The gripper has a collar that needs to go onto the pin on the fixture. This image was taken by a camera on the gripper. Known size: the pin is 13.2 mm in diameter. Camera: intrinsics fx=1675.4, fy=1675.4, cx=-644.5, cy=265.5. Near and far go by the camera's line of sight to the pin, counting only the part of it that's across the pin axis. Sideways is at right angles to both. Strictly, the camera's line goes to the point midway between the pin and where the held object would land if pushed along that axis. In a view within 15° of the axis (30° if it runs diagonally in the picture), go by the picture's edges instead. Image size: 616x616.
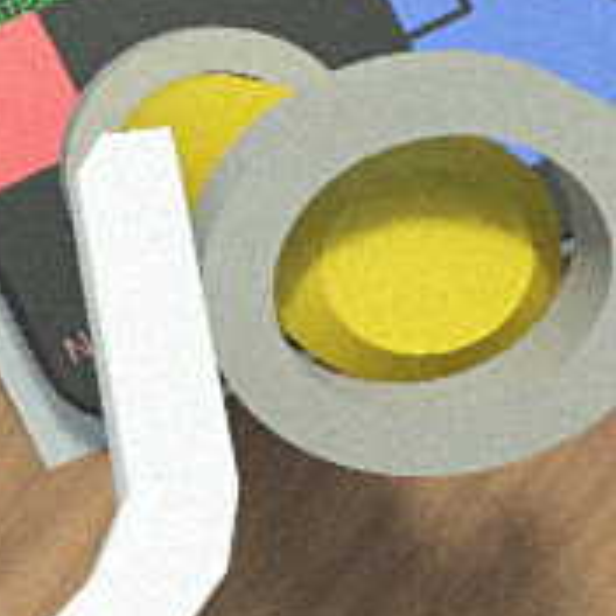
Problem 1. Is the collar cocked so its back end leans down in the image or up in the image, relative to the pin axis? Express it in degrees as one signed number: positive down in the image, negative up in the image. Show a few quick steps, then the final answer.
Leading end at [408, 252]
10 mm back along its center line: [487, 325]
If it were straight, that would be at [494, 290]
The difference has a component of 35.1 px down in the image
At about 24.68 px/mm, that's 35.1 / 24.68 = 1.4 mm
Its back end leans asin(1.4 / 10) = 8° that way, so its leading end points up in the image
Answer: 8
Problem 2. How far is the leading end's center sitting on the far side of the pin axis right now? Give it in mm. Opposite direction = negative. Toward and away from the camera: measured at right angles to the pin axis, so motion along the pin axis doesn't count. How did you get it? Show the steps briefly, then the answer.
Leading end at [408, 252], pin at [425, 262]
Gap along the axis ≈ 1.6 mm
Pushed straight on, it lands at [396, 246]
Its miss has a component of 33.6 px toward the camera
Scale that way ≈ 21.95 px/mm
Offset = 33.6 / 21.95 = 1.5 mm
Answer: -1.5
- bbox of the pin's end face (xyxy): [321, 169, 533, 354]
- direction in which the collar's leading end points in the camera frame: [0.24, -0.32, 0.92]
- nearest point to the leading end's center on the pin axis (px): [438, 268]
